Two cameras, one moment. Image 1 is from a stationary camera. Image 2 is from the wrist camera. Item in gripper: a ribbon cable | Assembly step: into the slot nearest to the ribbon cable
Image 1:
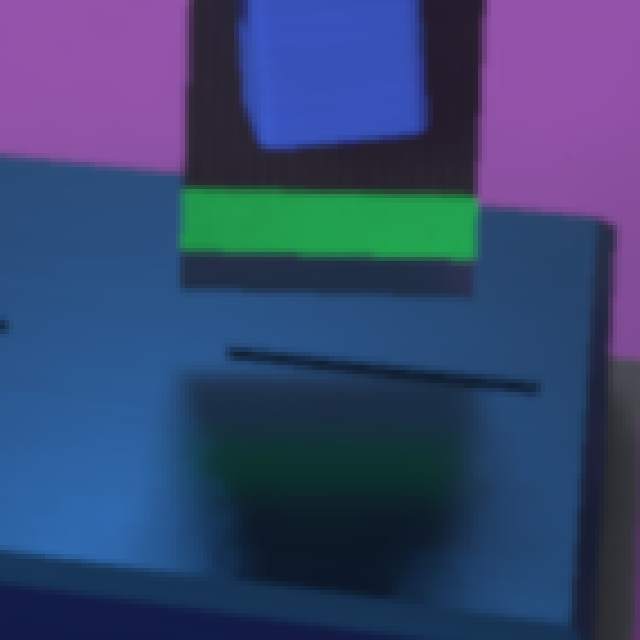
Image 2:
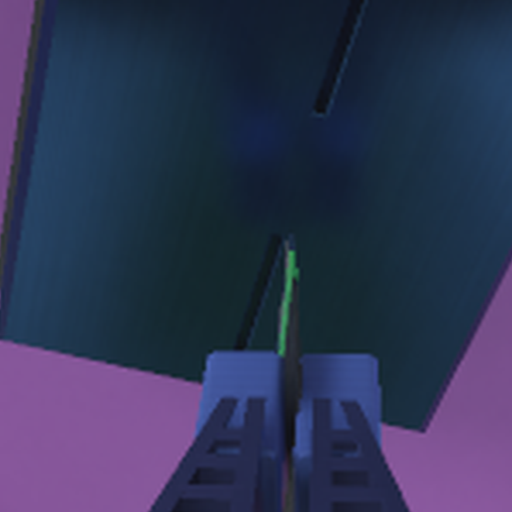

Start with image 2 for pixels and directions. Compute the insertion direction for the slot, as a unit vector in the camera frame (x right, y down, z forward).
[0.01, -0.62, 0.78]
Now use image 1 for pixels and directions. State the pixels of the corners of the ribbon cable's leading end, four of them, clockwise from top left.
(183, 286), (467, 294), (468, 298), (184, 290)
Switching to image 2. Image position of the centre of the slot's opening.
(254, 306)
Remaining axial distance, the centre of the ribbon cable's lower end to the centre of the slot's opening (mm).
5.4 mm
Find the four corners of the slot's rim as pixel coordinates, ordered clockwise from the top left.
(272, 234), (284, 237), (238, 371), (227, 369)
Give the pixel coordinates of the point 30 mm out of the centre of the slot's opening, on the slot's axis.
(244, 444)
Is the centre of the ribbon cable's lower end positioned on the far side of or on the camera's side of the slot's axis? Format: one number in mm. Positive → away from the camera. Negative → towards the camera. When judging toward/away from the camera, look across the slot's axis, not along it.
-4.7
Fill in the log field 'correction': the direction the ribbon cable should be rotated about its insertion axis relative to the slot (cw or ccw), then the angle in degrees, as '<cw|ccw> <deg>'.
cw 11
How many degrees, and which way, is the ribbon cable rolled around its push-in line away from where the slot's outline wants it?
11° counterclockwise.
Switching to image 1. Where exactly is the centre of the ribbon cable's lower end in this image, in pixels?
(325, 292)
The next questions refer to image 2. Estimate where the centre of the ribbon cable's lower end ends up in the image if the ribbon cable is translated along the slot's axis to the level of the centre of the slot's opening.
(284, 284)
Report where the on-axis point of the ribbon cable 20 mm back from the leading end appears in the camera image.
(288, 400)
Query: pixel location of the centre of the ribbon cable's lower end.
(283, 306)
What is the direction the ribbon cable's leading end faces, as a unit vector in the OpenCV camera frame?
[-0.05, -0.64, 0.77]
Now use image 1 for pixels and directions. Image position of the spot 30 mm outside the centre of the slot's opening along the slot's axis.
(391, 72)
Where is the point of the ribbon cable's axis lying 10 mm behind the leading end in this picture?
(329, 192)
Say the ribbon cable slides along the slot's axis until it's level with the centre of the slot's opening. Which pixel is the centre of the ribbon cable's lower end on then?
(324, 344)
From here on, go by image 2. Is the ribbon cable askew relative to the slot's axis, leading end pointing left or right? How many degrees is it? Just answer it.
3° left
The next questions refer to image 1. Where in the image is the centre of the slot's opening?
(381, 369)
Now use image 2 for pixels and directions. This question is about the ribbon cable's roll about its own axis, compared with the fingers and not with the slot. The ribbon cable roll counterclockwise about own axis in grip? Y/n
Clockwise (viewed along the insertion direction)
no
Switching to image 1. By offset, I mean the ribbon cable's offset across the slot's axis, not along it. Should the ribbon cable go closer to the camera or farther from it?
Closer
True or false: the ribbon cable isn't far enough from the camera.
False
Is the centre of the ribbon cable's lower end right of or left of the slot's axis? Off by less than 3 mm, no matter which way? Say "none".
left
